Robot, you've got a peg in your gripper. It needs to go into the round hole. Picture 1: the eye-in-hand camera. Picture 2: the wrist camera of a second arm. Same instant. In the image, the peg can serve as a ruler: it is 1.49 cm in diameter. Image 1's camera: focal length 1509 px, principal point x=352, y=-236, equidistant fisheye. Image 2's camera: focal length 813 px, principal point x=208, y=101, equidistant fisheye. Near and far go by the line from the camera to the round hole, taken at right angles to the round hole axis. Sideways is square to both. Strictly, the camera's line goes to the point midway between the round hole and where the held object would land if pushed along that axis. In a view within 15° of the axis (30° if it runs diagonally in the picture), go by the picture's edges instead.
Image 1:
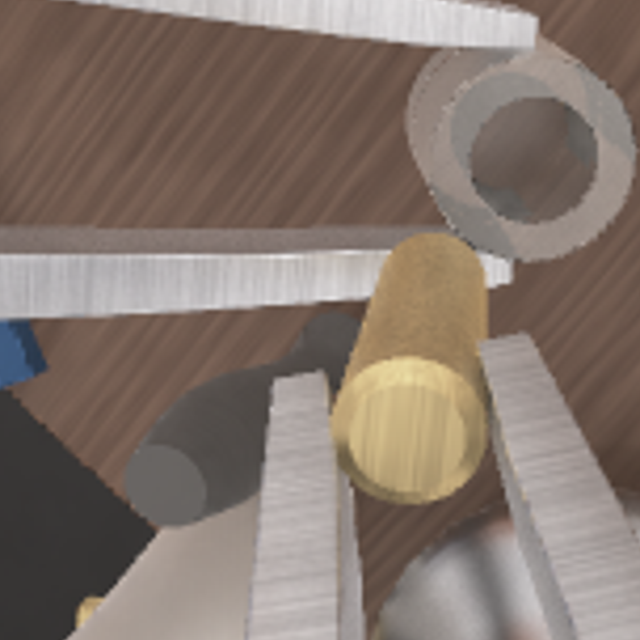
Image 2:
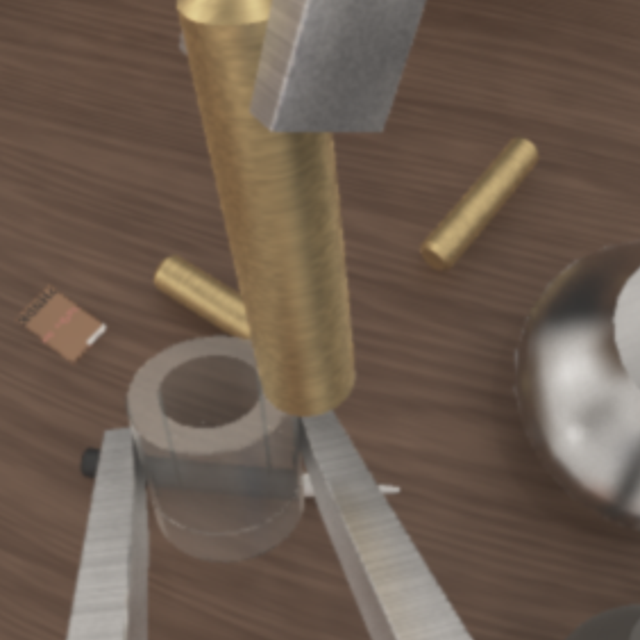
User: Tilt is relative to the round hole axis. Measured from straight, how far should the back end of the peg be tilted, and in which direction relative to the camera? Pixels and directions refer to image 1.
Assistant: 9°, away from the camera
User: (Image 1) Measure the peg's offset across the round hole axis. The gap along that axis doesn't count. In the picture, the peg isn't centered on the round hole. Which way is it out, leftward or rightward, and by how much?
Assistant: Leftward, 21 mm
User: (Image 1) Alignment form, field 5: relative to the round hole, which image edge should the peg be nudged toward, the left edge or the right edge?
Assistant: Right edge
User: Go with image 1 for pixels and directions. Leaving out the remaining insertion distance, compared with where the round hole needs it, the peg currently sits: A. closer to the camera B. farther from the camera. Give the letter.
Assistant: B
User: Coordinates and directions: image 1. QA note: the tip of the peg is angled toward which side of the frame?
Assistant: Right
